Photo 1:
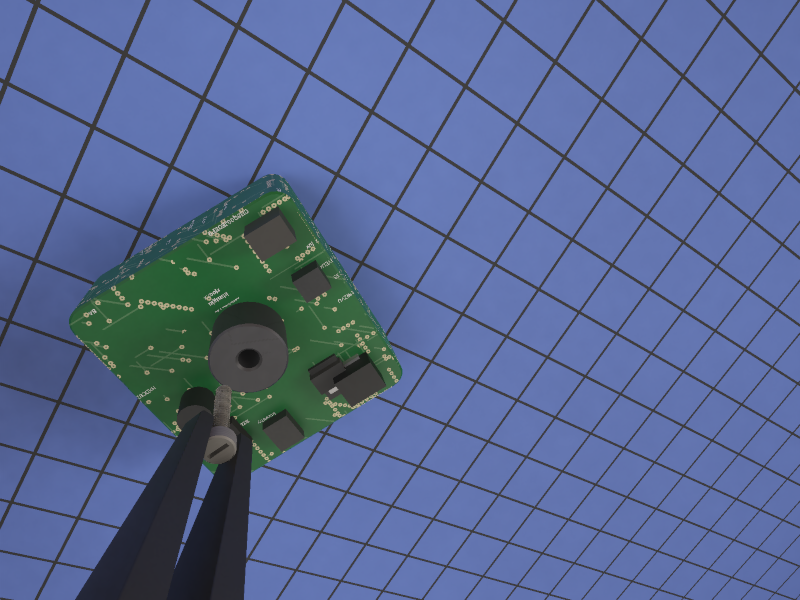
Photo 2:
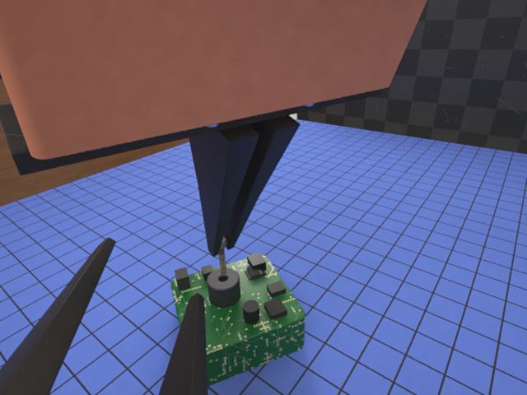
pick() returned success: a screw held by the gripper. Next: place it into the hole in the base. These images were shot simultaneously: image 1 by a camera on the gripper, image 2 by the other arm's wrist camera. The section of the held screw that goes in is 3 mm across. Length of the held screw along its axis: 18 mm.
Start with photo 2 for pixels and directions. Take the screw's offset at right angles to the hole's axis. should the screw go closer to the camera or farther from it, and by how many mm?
farther from the camera, 5.2 mm
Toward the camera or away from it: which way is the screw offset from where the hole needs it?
Toward
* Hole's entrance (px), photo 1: (248, 360)
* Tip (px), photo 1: (223, 391)
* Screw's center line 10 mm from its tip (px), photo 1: (220, 421)
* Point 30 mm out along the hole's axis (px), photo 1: (246, 451)
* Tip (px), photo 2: (223, 272)
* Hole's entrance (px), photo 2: (223, 278)
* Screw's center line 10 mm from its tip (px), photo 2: (221, 255)
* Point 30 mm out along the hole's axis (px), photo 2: (217, 226)
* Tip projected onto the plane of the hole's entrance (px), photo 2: (225, 285)
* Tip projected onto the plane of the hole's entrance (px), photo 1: (225, 371)
